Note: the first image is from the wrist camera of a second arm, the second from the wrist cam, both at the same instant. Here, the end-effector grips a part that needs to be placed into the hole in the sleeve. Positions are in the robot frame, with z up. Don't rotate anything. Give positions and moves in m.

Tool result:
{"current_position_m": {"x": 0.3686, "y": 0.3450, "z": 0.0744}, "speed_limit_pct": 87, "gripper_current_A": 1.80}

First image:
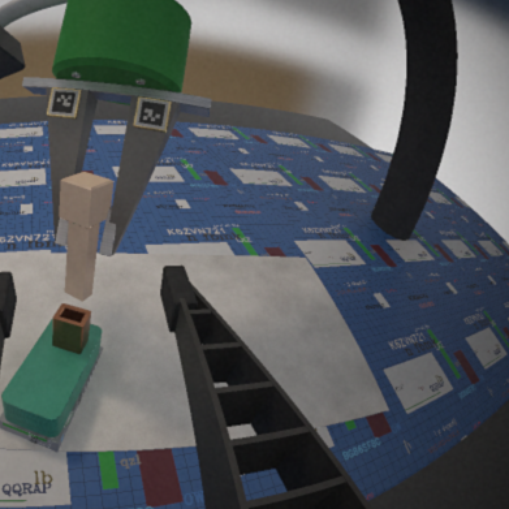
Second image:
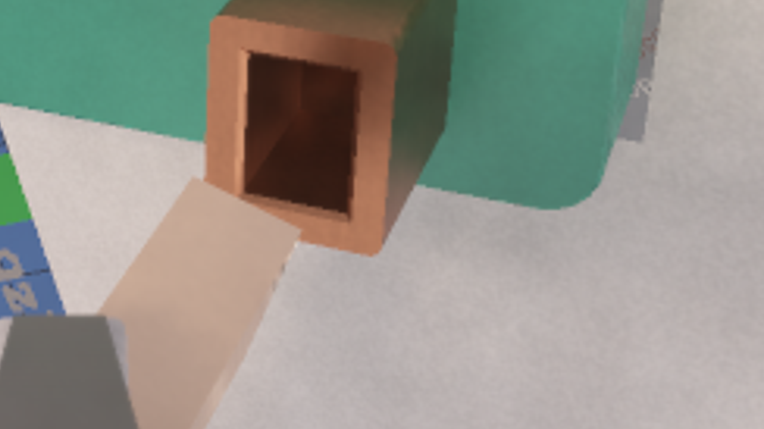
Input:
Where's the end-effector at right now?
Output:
{"x": 0.3686, "y": 0.3450, "z": 0.0744}
